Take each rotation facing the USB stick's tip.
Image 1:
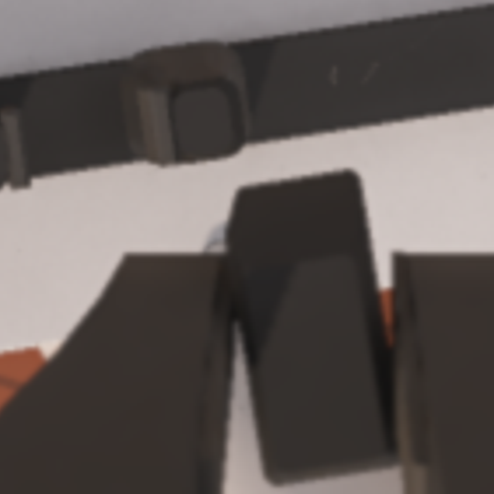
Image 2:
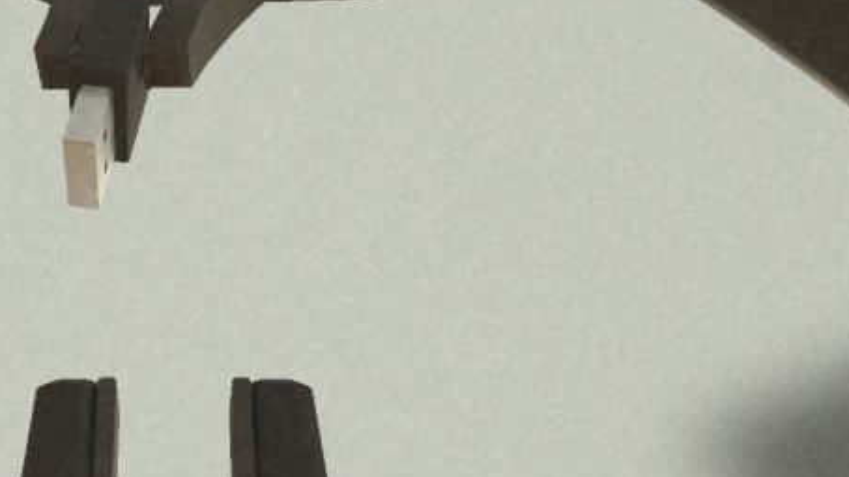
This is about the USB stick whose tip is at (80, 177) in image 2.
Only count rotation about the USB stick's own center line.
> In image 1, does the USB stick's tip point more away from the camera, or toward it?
away
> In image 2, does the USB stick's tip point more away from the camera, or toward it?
toward
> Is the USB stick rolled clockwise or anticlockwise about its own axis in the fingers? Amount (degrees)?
9° clockwise
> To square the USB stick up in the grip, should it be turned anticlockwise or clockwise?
anticlockwise
